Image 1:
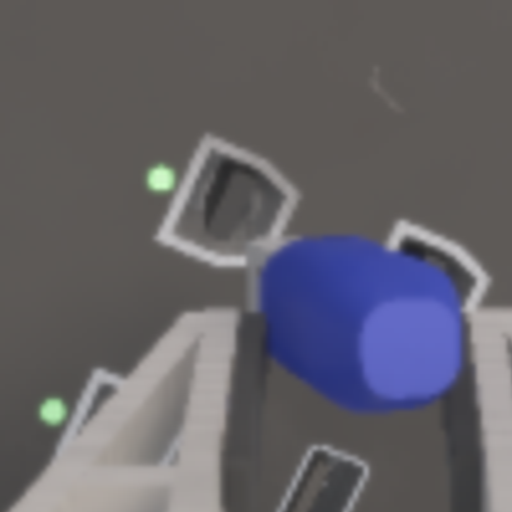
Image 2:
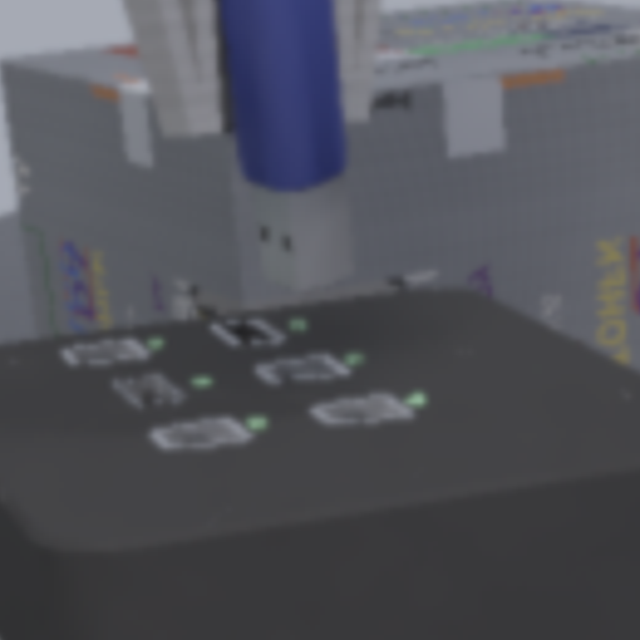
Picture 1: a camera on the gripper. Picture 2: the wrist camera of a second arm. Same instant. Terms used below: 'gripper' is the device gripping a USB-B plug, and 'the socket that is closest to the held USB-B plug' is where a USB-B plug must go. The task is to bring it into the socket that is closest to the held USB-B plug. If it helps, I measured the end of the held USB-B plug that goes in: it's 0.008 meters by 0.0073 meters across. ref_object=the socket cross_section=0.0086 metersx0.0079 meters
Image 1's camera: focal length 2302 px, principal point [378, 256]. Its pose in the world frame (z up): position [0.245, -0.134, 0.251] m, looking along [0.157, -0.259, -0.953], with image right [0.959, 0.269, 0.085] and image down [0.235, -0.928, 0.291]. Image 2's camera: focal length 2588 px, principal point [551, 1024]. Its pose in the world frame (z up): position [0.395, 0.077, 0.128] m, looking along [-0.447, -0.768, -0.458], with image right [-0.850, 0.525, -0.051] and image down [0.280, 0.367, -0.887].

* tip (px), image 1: [291, 285]
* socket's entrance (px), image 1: [231, 209]
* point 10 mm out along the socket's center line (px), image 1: [234, 241]
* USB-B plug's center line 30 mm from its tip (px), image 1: [386, 335]
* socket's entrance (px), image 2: [360, 410]
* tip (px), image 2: [305, 275]
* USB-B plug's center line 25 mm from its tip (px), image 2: [281, 50]
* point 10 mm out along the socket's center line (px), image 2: [352, 321]
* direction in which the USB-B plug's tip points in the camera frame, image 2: [0.03, 0.74, 0.67]
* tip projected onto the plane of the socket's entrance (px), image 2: [318, 416]
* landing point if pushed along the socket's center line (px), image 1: [282, 231]
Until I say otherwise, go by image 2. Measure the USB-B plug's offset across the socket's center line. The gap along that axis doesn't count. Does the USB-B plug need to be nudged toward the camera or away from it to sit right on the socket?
Away from it
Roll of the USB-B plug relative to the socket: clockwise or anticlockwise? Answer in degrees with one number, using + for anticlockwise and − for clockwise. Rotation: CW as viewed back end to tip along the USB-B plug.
26
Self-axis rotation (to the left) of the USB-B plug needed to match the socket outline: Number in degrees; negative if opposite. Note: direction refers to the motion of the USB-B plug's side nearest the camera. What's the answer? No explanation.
26
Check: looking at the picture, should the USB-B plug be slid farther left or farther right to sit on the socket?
Farther right
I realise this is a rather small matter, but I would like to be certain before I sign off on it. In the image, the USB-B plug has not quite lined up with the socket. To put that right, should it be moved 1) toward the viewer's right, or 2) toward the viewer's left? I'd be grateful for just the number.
1
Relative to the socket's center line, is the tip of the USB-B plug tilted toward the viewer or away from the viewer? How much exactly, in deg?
away, 15 deg
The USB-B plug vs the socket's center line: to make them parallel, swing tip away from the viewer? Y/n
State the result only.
no
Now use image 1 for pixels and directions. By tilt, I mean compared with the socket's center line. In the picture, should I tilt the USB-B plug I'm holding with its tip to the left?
No
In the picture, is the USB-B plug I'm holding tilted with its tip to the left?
Yes
